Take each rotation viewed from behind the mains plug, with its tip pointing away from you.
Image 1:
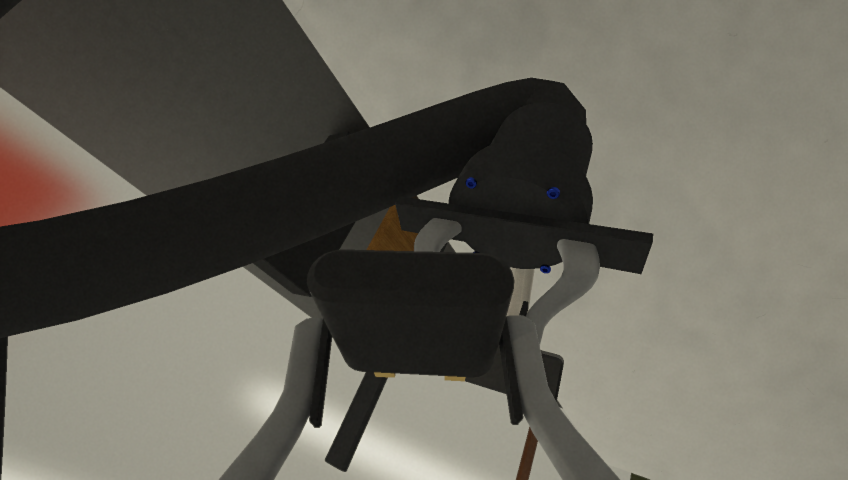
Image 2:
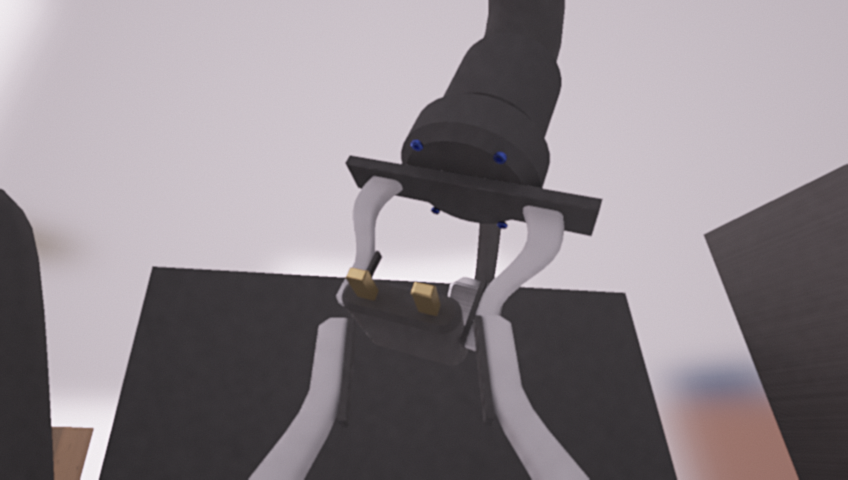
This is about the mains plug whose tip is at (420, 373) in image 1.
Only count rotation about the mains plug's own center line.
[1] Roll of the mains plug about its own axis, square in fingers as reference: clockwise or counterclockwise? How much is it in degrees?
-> 5° clockwise
